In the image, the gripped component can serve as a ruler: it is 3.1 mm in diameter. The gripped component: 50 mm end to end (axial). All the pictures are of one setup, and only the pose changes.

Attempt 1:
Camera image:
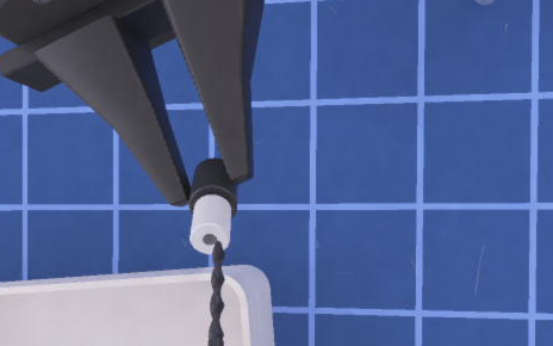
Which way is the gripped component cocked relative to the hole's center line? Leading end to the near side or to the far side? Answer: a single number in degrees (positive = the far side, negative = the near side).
-2
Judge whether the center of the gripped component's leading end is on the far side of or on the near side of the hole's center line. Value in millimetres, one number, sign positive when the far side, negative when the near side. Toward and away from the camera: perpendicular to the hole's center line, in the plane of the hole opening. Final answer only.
-1
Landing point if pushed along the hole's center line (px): [219, 238]
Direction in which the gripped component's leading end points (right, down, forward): [-0.04, -0.66, 0.75]

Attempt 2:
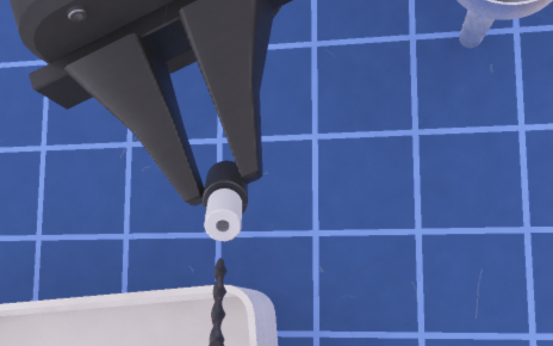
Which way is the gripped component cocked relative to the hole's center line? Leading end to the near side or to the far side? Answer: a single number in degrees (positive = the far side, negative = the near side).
-1
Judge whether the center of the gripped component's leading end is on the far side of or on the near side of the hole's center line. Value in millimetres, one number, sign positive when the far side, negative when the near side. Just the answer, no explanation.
3
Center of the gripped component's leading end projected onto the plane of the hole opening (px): [223, 237]
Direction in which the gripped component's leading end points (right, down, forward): [-0.03, -0.54, 0.84]
